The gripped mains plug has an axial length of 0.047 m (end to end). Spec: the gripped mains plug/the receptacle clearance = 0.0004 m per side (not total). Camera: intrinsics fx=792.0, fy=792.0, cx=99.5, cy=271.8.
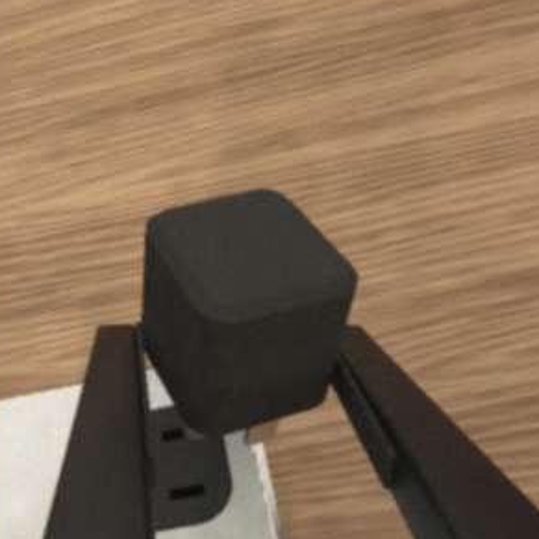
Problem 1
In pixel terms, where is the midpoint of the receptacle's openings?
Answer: (157, 467)
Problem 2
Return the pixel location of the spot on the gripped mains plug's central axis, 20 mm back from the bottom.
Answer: (231, 355)
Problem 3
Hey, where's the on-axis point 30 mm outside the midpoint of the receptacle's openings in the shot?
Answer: (123, 399)
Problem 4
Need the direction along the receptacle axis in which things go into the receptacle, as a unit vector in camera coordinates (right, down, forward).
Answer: [0.26, 0.58, 0.77]
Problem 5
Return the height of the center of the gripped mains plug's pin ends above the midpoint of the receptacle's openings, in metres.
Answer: 0.003 m
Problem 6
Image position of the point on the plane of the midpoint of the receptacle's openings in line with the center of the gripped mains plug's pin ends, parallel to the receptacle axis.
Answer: (223, 431)
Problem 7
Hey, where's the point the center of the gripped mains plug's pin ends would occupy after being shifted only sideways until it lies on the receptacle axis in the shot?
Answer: (154, 460)
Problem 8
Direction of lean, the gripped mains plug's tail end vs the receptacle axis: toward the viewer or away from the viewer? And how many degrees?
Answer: Away, 8°
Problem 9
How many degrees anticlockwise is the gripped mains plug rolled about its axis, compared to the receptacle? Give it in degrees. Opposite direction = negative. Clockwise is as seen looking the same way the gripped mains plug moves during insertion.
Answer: 17
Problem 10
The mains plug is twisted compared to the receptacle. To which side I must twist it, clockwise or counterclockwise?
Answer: Clockwise
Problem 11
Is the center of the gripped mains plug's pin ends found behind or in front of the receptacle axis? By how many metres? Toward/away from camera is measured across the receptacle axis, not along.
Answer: Behind, 0.002 m
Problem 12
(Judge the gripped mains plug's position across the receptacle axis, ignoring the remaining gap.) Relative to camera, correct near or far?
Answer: Near
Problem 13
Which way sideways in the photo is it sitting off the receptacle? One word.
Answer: right
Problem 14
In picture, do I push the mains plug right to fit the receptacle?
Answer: No
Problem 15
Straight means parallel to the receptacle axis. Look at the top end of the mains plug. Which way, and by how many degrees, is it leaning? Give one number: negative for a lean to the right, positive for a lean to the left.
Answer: -18°
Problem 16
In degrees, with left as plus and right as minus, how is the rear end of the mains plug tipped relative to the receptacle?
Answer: -18°
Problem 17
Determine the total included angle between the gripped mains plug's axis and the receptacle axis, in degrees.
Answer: 19°
